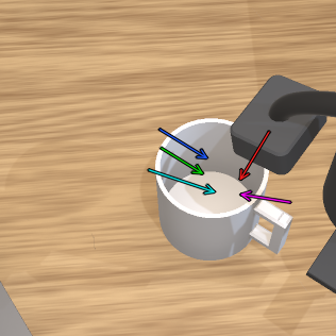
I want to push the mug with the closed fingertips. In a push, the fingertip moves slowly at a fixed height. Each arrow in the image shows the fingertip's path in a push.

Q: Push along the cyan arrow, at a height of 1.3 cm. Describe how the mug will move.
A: It slides, and turns clockwise by about 10° (seen from above).

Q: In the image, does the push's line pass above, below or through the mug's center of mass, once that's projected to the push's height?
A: Above it

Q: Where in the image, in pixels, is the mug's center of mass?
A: (215, 199)

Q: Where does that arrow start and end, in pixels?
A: From (148, 170) to (214, 191)
